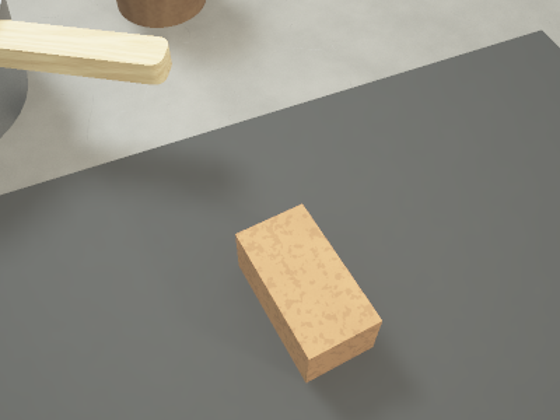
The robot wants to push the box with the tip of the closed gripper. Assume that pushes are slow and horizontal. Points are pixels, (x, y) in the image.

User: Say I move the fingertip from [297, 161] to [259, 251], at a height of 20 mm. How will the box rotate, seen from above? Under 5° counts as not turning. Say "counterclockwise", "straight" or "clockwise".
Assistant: counterclockwise
